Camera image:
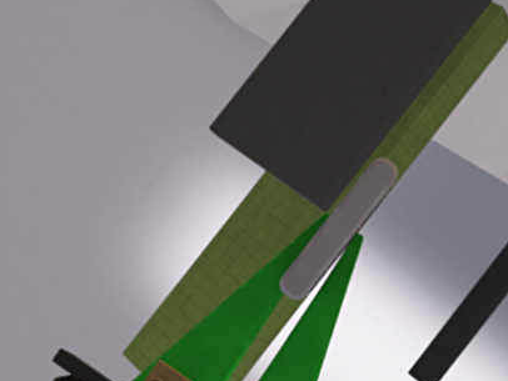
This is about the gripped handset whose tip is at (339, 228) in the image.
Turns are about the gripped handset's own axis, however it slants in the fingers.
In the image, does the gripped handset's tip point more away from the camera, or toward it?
toward

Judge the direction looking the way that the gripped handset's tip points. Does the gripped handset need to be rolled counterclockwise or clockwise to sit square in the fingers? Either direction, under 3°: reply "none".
clockwise

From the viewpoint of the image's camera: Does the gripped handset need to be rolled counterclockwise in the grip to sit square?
yes
